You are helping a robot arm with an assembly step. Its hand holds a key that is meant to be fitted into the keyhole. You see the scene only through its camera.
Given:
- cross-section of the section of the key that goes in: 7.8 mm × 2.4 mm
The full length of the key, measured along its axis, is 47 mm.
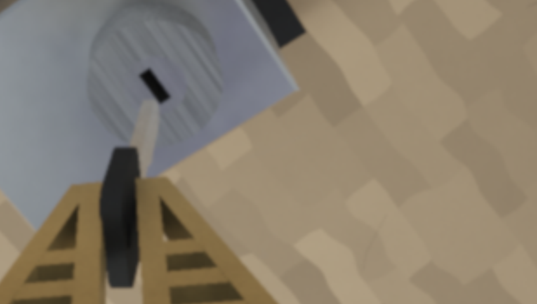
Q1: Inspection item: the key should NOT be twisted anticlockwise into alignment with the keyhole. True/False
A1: False
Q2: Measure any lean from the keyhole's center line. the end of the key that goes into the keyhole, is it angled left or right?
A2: right
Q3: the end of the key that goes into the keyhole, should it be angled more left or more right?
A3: left
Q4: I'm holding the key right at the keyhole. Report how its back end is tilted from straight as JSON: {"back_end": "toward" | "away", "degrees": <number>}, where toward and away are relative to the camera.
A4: {"back_end": "away", "degrees": 3}
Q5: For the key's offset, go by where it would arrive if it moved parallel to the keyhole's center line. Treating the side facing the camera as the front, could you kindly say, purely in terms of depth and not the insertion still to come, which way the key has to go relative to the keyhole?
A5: Toward the back
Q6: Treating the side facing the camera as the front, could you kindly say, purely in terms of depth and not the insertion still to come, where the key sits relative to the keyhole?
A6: In front of it
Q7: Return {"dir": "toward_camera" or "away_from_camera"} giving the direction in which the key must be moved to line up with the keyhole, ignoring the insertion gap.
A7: {"dir": "away_from_camera"}
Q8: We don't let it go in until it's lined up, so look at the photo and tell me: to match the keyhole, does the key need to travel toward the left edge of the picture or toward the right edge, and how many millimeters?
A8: Toward the right edge, 1.0 mm
